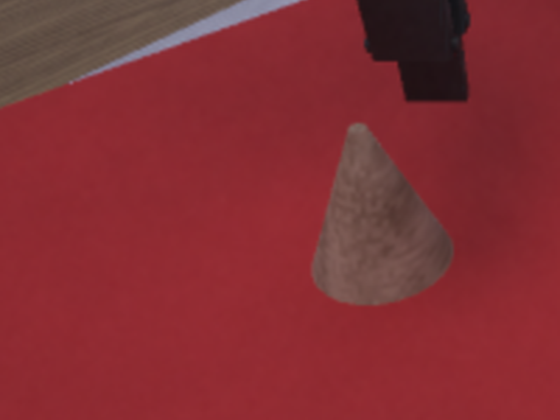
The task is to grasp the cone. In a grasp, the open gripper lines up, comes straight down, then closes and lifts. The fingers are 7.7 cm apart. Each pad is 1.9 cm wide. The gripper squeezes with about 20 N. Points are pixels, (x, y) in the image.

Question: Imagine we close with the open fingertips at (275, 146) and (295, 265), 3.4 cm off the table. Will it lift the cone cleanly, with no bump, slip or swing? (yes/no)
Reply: no
